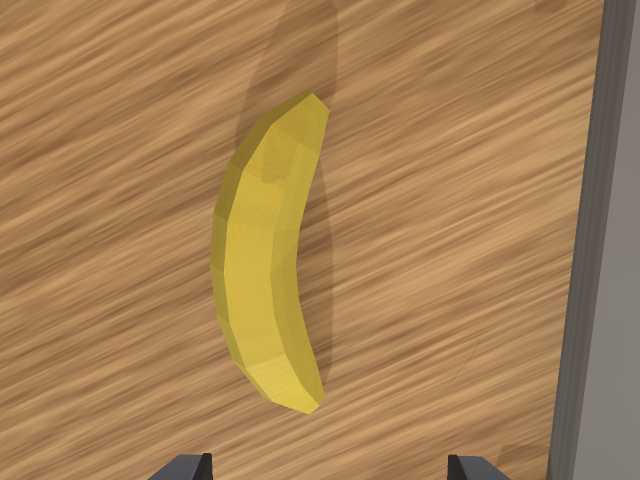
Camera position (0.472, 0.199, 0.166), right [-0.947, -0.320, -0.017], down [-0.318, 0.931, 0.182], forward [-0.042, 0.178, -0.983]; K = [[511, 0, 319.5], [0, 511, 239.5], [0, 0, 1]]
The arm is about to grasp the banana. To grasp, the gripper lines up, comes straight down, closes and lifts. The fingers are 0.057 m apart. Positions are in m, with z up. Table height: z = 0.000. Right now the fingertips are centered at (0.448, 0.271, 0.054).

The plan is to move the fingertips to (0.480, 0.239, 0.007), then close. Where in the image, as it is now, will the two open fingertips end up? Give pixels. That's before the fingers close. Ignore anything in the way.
(175, 258) and (354, 258)

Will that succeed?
Yes.
